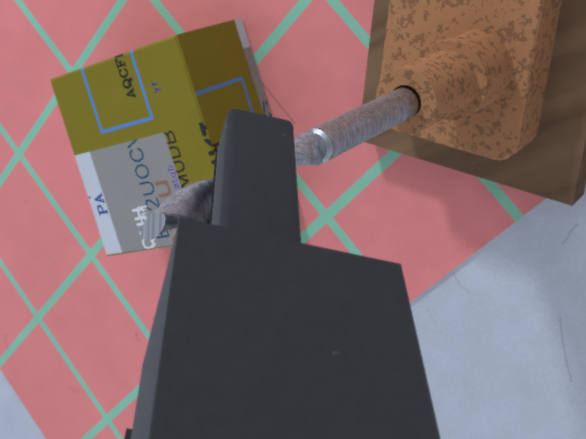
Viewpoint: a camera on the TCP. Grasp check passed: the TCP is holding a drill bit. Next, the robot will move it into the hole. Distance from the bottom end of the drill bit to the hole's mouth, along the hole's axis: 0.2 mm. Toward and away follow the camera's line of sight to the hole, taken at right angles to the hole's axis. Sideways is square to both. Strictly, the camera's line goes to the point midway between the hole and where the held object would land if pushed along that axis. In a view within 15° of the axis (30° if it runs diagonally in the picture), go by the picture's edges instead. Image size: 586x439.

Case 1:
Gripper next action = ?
It's lined up and straight, so guide it straight in.
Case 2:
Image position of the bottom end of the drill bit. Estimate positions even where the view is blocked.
(405, 102)
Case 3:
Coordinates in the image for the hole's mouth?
(405, 101)
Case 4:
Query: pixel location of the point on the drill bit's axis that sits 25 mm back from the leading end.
(339, 135)
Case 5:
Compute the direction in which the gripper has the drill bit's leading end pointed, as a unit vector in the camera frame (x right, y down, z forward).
[0.59, -0.23, 0.77]
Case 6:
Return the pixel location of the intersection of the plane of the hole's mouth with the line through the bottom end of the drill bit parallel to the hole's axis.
(405, 102)
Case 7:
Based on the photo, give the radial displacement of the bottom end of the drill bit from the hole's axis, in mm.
0.2
